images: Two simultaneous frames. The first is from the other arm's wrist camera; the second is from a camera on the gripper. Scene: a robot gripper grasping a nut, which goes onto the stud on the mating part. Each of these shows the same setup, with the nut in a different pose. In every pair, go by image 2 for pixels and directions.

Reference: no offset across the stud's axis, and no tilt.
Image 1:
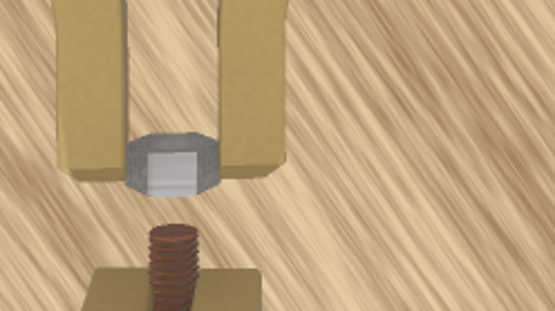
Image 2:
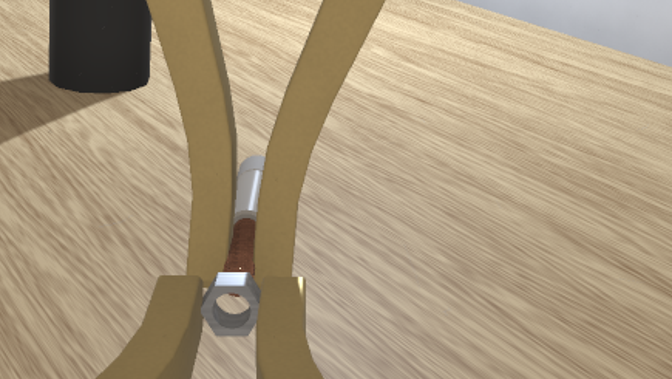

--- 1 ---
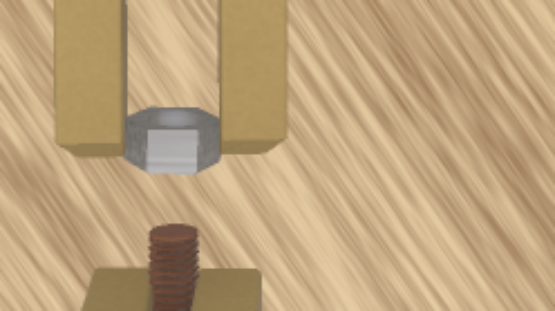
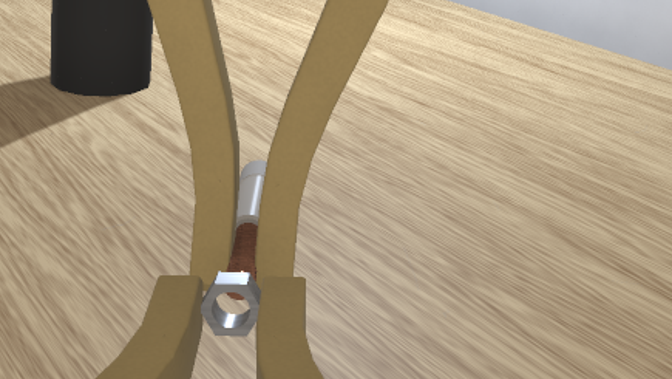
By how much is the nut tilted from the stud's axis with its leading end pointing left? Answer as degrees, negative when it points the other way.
-3
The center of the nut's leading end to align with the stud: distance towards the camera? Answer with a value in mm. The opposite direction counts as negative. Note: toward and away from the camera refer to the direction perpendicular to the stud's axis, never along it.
-2.4
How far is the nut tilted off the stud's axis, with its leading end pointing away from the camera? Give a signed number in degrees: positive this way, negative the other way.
2
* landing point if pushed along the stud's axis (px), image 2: (239, 274)

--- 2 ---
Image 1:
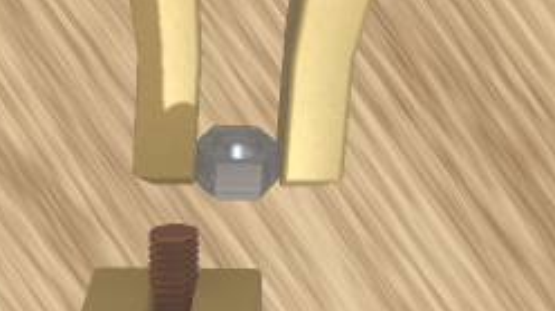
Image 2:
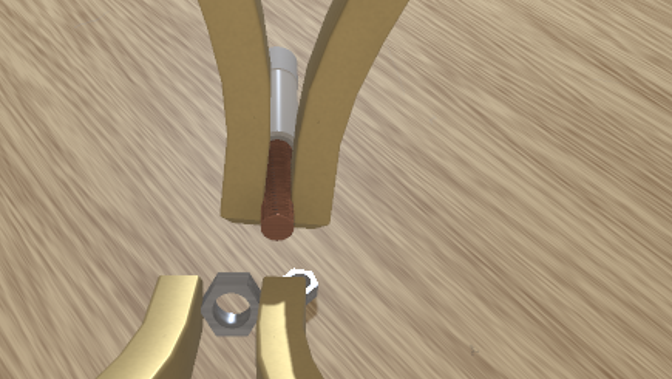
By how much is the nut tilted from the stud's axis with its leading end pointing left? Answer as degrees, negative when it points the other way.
-4
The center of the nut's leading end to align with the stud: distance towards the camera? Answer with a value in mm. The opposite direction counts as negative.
13.9
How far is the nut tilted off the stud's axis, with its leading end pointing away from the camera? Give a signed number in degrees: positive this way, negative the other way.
16
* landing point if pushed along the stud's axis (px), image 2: (234, 288)

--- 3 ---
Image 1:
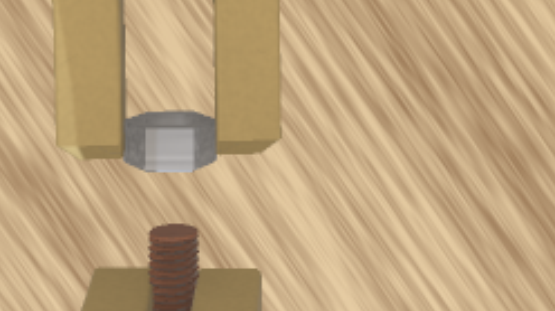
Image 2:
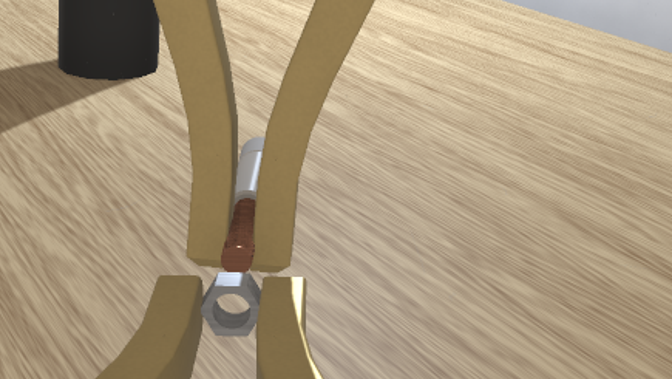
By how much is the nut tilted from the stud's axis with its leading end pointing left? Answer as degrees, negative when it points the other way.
-1
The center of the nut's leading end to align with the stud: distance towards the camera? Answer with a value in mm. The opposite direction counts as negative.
3.1
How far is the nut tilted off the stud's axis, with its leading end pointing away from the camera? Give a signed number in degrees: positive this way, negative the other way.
-1
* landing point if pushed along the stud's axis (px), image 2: (238, 277)

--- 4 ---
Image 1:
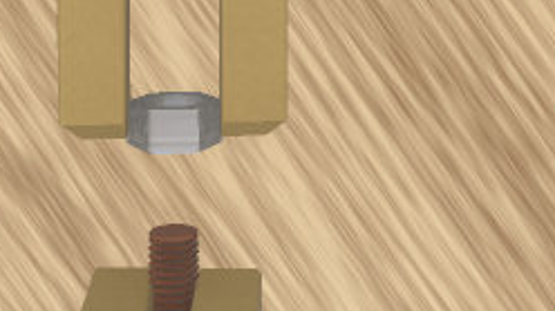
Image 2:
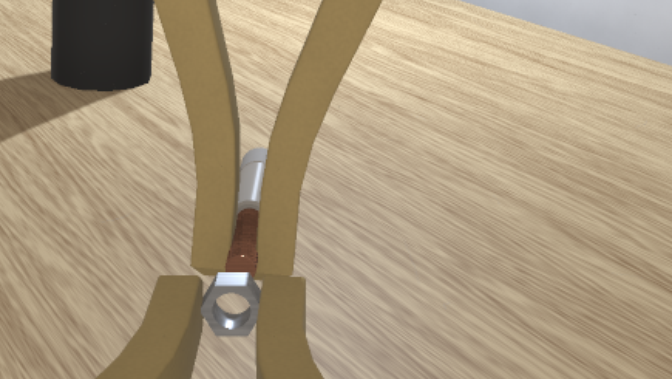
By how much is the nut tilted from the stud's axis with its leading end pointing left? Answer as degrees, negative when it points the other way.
0
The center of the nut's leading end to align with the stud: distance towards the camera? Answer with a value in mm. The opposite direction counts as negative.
0.1
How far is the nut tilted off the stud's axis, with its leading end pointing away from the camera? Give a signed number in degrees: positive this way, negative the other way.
0
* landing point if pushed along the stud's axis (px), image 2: (239, 270)

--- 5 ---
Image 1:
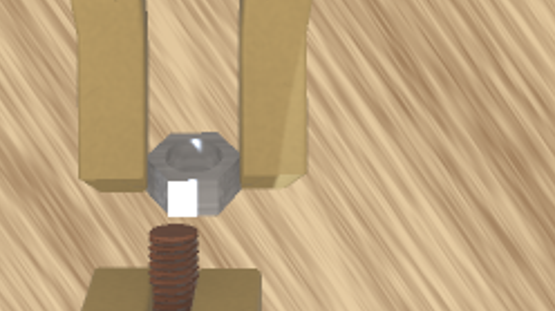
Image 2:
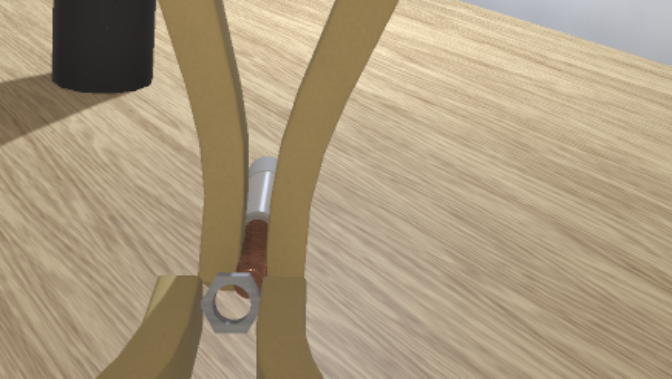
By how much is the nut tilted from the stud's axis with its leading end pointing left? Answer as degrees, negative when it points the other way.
-3
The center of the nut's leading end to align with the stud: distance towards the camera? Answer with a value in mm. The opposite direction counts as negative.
1.3
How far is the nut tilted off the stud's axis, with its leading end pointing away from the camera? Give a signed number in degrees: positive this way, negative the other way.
20
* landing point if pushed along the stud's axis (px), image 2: (236, 289)
